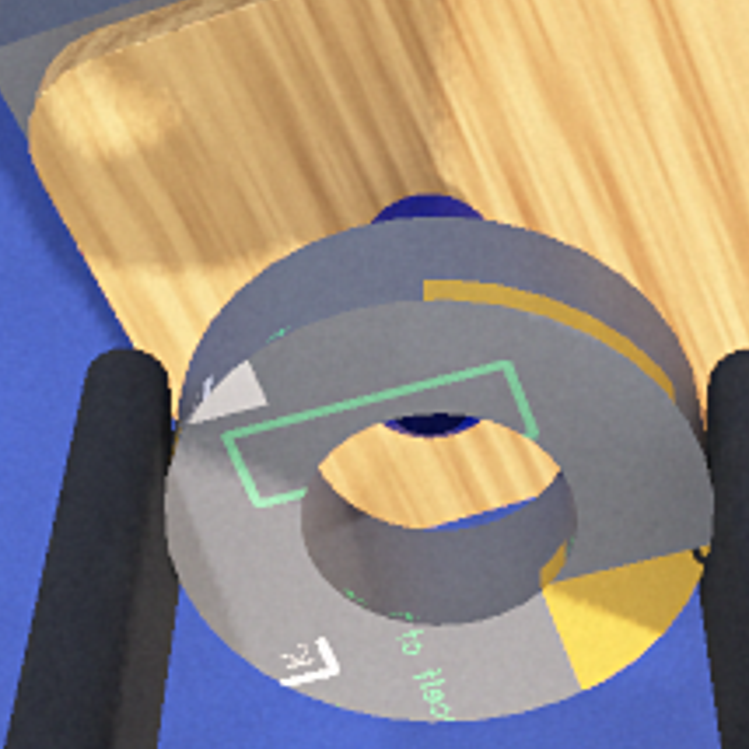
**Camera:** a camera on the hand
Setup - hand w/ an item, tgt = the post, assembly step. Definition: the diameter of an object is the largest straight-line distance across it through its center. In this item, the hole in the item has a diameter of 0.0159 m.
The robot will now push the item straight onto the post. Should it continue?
Not yet. Move the item 0.0040 m away from the camera. Then slide it straight on.

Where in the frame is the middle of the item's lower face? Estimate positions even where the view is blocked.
(439, 429)

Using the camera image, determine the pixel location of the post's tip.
(429, 402)

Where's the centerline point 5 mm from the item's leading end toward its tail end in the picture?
(439, 484)

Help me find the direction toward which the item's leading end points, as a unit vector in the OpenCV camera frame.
[0.00, -0.49, 0.87]

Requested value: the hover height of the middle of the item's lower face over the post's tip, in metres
0.0074

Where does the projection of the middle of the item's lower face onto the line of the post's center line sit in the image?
(429, 480)

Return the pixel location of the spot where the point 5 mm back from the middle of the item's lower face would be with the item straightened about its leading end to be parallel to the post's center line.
(439, 485)

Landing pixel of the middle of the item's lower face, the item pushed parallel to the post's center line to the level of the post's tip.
(438, 353)
